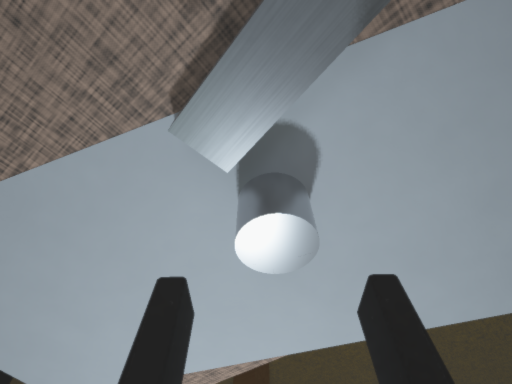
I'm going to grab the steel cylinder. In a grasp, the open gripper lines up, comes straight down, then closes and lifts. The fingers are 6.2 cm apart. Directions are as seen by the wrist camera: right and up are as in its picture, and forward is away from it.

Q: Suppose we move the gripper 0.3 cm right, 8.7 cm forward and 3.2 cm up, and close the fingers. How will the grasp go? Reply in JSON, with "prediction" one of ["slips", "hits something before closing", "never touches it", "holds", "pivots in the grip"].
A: {"prediction": "holds"}
